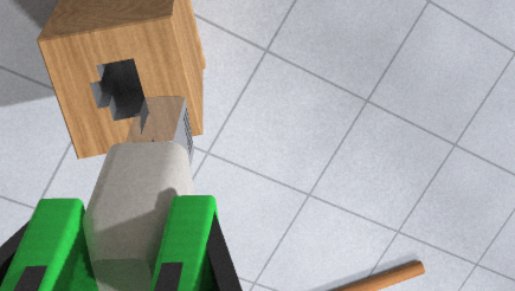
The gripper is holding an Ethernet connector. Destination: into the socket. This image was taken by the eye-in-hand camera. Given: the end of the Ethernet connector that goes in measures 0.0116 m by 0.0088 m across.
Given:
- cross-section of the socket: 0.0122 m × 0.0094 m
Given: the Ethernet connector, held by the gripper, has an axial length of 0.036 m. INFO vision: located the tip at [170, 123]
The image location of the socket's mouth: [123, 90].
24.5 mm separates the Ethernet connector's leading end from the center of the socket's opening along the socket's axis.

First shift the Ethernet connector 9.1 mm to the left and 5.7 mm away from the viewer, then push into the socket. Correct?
Not yet. Swing the Ethernet connector's rear end 5.3° to the right and 13.2° toward the viewer, pivoting on its tip. Twist it 6.5° anticlockwise, as seen from its rear end. Then make that move, and push it straight in.
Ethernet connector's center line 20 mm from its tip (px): [148, 202]
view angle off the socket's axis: 23.0°
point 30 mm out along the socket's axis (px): [106, 159]
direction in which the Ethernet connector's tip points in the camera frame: [-0.04, -0.60, 0.80]
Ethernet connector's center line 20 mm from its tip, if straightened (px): [165, 180]
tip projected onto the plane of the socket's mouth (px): [175, 72]
